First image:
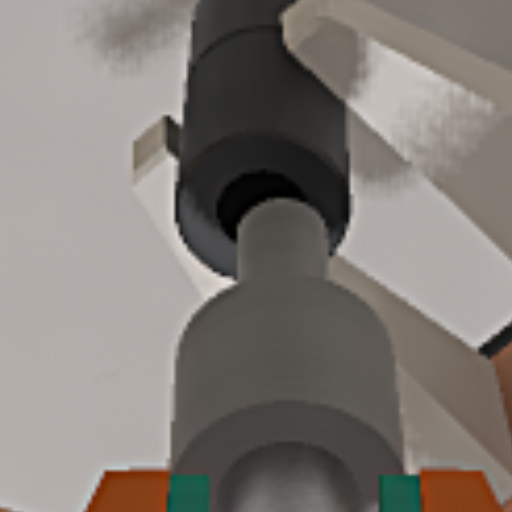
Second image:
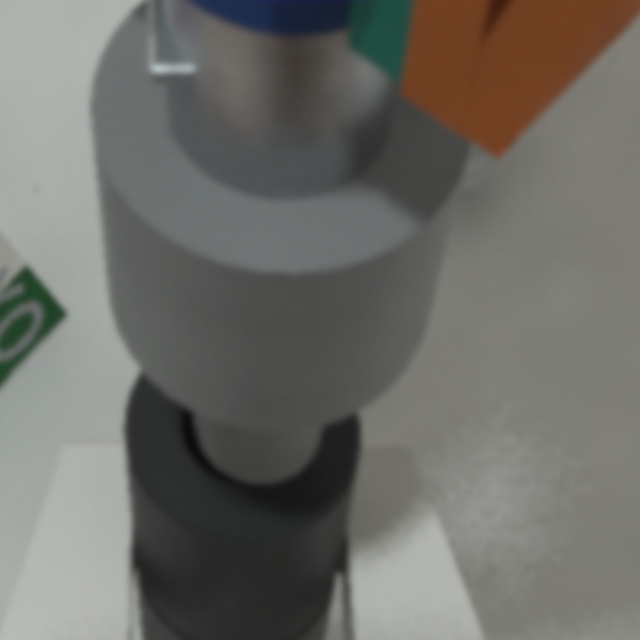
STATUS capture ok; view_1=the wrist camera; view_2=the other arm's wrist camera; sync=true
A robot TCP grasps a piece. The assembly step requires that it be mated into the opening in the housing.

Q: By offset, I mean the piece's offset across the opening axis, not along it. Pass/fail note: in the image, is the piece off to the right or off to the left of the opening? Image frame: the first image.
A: Off to the right
